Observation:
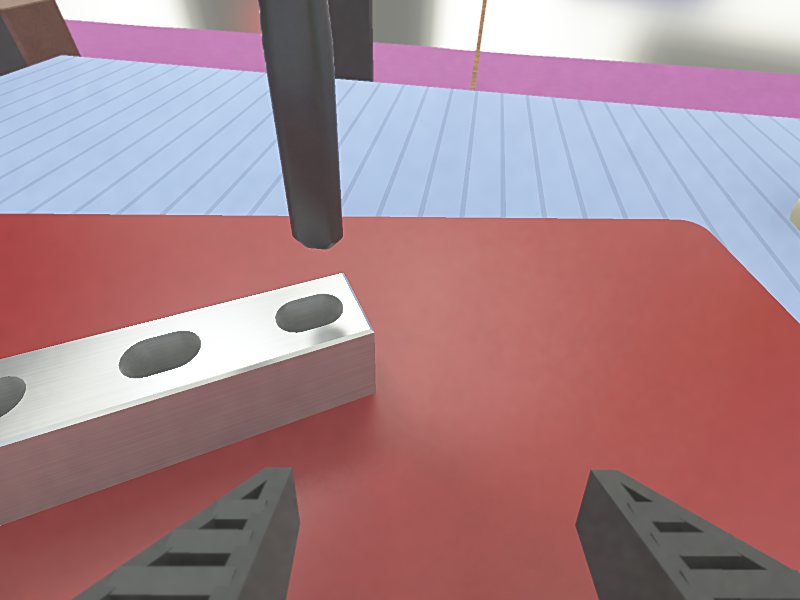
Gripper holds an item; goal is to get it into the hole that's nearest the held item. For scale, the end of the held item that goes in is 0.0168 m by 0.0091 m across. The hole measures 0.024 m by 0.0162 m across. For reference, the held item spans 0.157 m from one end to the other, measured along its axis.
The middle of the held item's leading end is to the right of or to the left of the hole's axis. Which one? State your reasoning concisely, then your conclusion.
Leading end at (318, 243), hole at (309, 312)
Gap along the axis ≈ 21.2 mm
Pushed straight in, it lands at (324, 290)
Its miss has a component of 18.3 px right
Scale that way ≈ 2.81 px/mm
Offset = 18.3 / 2.81 = 6.5 mm
So: right

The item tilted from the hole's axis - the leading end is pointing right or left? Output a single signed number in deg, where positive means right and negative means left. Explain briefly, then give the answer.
Leading end at (318, 243)
50 mm back along its center line: (301, 83)
If it were straight, that would be at (296, 83)
The difference has a component of 5.1 px right
At about 4.03 px/mm, that's 5.1 / 4.03 = 1.3 mm
Its top leans asin(1.3 / 50) = 1° that way, so its leading end points left
So: -1

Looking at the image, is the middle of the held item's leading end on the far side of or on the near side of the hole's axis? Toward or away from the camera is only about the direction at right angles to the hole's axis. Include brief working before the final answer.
Leading end at (318, 243), hole at (309, 312)
Gap along the axis ≈ 21.2 mm
Pushed straight in, it lands at (324, 290)
Its miss has a component of 19.6 px to the far side
Scale that way ≈ 1.91 px/mm
Offset = 19.6 / 1.91 = 10.3 mm
So: far side

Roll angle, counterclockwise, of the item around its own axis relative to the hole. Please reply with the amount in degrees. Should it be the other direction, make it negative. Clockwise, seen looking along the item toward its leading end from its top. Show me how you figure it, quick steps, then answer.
Across its leading end, its midline runs from (303, 242) to (333, 245)
Matched to the hole, that would run from (303, 246) to (333, 241)
So it's rolled about 28° clockwise
So: -28

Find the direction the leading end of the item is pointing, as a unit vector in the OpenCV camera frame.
[-0.05, 0.72, 0.69]

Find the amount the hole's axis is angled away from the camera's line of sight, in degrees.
45

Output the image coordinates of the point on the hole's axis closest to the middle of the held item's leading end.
(301, 265)
